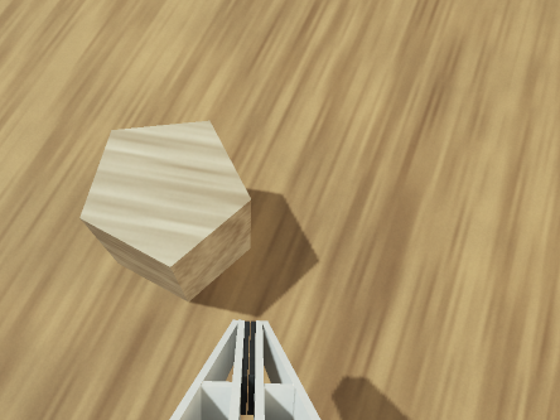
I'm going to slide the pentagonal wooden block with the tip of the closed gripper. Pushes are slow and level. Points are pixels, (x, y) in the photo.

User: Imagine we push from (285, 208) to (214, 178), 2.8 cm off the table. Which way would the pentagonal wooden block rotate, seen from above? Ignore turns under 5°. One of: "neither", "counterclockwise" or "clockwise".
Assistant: counterclockwise
